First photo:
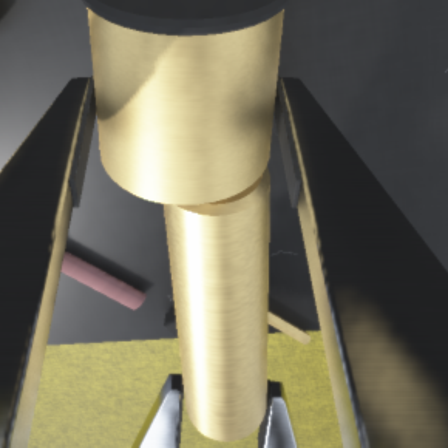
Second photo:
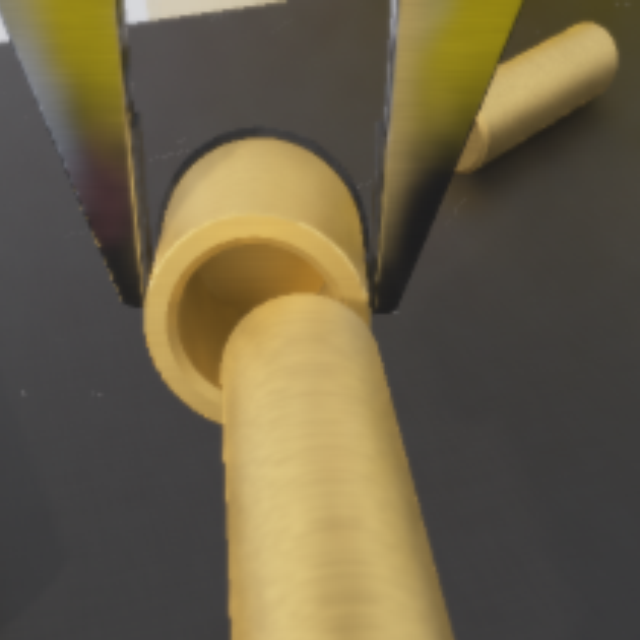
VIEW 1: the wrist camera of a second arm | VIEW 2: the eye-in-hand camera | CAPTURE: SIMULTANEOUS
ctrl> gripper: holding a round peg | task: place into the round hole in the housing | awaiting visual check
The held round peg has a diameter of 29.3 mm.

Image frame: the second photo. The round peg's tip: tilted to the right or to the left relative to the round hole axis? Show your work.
Tip at (300, 367)
50 mm back along its center line: (322, 516)
If it were straight, that would be at (300, 515)
The difference has a component of 22.1 px to the right
At about 6.51 px/mm, that's 22.1 / 6.51 = 3.4 mm
Its rear end leans asin(3.4 / 50) = 4° that way, so its tip points to the left
=> Left
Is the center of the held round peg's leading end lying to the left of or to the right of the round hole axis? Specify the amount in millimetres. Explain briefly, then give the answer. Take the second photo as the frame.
Tip at (300, 367), round hole at (258, 330)
Gap along the axis ≈ 9.9 mm
Pushed straight in, it lands at (300, 344)
Its miss has a component of 43.0 px to the right
Scale that way ≈ 5.27 px/mm
Offset = 43.0 / 5.27 = 8.2 mm
=> 8.2 mm right
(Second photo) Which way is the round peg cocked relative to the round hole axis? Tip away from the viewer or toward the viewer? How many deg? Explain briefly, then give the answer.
If it were straight, the round peg would be seen about 26° from end-on
It's seen about 26° from end-on
Its rear end leans 26 - 26 = 0°
=> 0°
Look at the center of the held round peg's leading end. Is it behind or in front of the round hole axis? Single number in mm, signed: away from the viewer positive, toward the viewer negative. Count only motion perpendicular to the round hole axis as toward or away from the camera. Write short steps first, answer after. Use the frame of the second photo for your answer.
The second photo: tip at (300, 367), round hole at (258, 330)
The first photo: tip at (215, 171), round hole at (184, 147)
Let g be the gap along the axis, d the offset away from the second photo's camera, and s the offset to the right in the second photo
s ≈ 8.2 mm
In the second photo it looks 5.8 mm out along the axis: 0.41 g + 0.91 d - 0.04 s = 5.8
In the first photo it looks 6.3 mm out along the axis: 0.79 g - 0.61 d - 0.02 s = 6.3
Solving: g = 9.9 mm, d = 2.3 mm
=> 2.3
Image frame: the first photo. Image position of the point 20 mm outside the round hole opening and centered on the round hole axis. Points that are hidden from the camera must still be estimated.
(184, 205)
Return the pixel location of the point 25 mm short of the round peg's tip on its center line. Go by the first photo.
(218, 237)
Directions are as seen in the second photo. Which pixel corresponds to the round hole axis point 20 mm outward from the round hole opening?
(255, 378)
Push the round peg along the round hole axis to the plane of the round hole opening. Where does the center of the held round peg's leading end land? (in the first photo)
(216, 141)
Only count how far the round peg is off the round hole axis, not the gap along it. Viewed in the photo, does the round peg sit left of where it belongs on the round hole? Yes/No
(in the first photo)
No
